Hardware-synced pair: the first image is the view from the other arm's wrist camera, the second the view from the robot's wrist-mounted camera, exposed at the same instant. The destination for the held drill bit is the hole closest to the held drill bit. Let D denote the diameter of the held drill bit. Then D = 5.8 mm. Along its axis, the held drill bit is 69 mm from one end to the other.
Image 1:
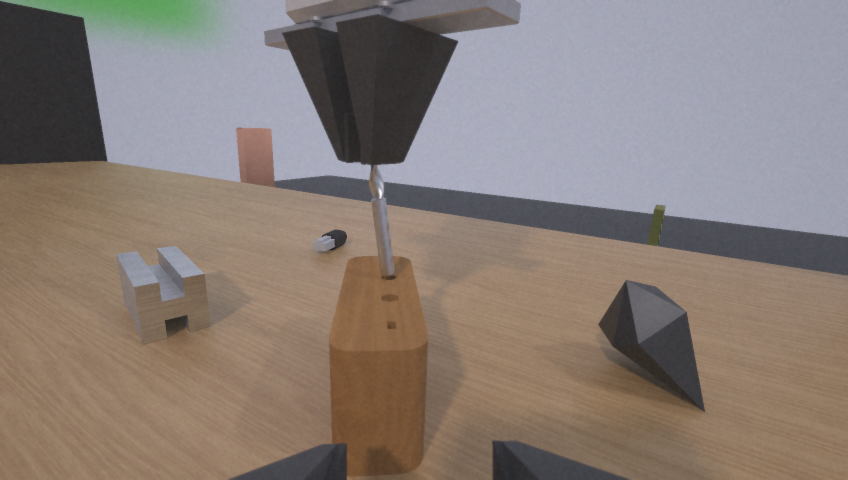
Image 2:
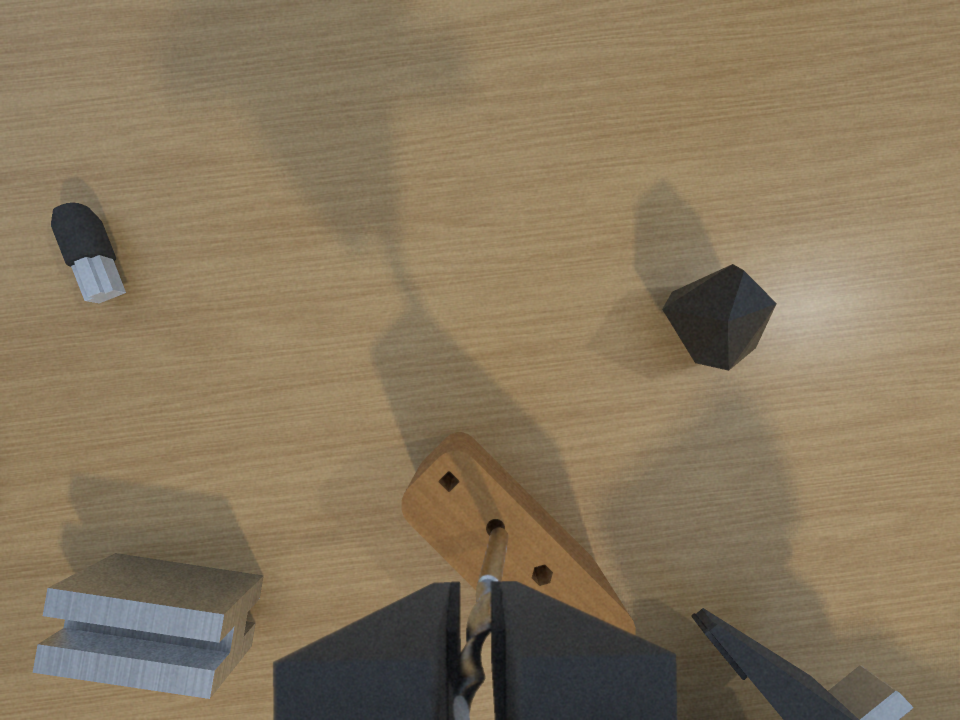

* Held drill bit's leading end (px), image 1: (387, 274)
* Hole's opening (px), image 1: (388, 277)
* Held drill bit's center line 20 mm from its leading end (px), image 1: (381, 226)
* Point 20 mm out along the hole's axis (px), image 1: (389, 230)
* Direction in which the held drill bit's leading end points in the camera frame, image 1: [0.10, 0.97, 0.20]
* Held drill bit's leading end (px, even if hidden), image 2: (499, 535)
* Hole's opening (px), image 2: (495, 528)
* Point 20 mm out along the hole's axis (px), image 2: (499, 554)
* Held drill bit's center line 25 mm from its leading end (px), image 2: (491, 575)
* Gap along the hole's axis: 1.9 mm
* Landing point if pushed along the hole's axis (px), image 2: (499, 533)
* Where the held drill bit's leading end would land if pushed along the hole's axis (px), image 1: (387, 279)

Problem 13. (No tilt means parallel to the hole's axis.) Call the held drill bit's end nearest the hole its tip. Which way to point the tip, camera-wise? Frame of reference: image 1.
Away from the camera.

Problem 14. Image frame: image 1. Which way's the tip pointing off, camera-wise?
Toward the camera.

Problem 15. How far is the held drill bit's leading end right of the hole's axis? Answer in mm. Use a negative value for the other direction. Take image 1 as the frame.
-0.3

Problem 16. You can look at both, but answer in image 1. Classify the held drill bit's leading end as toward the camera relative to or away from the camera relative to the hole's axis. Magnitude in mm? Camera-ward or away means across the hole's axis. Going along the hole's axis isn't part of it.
Toward, 2.0 mm

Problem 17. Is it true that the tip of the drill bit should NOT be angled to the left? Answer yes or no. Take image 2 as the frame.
no

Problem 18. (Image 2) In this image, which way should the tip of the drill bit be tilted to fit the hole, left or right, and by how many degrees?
Left, 9 degrees
